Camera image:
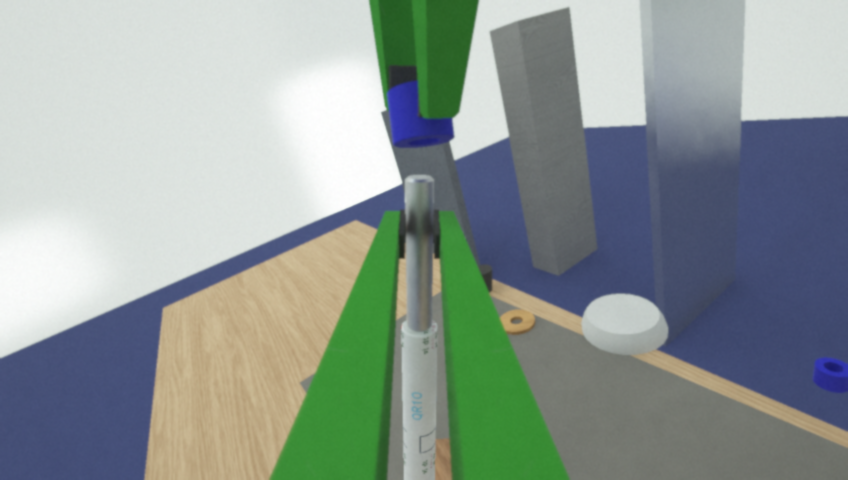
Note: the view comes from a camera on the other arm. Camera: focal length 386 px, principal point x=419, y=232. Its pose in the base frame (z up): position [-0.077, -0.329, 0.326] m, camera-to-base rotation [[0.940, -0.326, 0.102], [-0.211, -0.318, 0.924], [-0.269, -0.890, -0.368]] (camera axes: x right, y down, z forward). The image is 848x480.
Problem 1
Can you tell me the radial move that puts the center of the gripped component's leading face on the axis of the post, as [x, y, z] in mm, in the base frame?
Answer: [-0.7, 4.1, 0.2]
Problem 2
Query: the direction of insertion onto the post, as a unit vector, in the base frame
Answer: [-0.28, 0.00, -0.96]
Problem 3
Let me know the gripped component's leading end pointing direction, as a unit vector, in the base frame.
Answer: [-0.21, -0.30, -0.93]
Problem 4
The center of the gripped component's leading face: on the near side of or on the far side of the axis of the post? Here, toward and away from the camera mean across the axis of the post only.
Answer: near side
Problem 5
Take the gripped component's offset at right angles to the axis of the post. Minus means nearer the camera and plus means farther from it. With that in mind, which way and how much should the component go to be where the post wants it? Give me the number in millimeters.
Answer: +4 mm
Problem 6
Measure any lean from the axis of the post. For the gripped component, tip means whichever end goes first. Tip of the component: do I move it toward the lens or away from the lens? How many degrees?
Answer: Away from the lens, 16.2°
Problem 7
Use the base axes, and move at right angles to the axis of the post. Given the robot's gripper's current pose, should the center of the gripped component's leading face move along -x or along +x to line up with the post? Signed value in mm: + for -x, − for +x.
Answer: 1
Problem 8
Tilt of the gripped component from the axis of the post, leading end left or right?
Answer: right
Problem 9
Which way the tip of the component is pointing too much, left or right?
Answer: It points too much to the right.
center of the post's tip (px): x=419, y=177
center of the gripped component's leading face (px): x=424, y=141
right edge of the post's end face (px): x=431, y=177
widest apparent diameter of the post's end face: 24 px
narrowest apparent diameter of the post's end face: 4 px
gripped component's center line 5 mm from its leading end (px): x=422, y=127
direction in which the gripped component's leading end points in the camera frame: [0.12, 0.99, 0.05]
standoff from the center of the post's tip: 13 mm
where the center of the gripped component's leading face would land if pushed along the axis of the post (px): x=423, y=179
